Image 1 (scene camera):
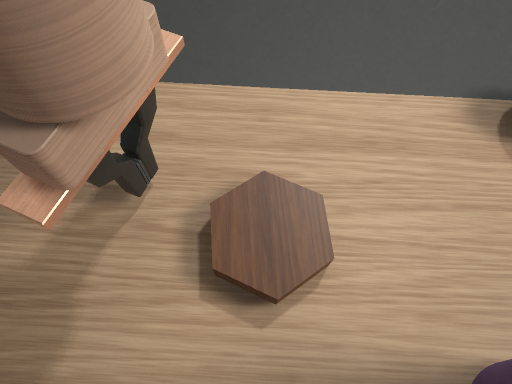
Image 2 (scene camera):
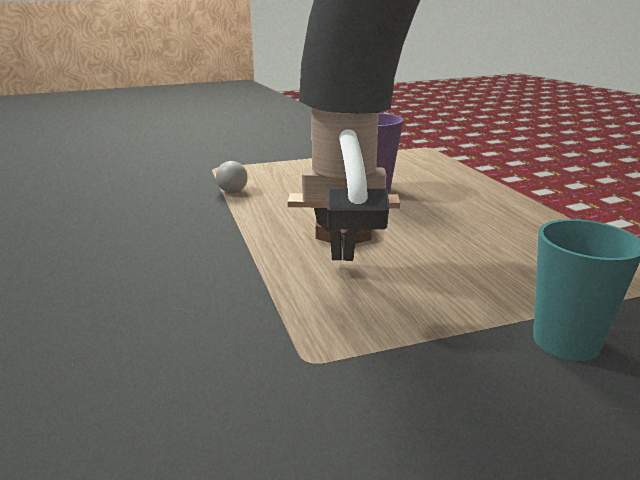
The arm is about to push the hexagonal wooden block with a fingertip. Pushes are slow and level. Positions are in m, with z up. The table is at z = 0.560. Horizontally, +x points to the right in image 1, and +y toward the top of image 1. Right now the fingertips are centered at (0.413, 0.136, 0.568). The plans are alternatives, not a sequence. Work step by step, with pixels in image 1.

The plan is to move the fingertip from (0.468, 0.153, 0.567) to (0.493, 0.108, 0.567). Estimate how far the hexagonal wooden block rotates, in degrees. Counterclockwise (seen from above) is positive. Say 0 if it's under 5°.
Center of mass: (269, 234)
Path: (241, 155) to (288, 229)
Looking along the push, its line passes 0.010 m left of the center of mass.
Pushing on the left turns it clockwise.
Answer: -19

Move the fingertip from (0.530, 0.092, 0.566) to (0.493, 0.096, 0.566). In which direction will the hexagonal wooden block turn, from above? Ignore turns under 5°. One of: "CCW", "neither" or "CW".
Center of mass: (269, 234)
Path: (361, 260) to (288, 251)
Looking along the push, its line passes 0.007 m left of the center of mass.
Pushing on the left turns it clockwise.
Answer: CW
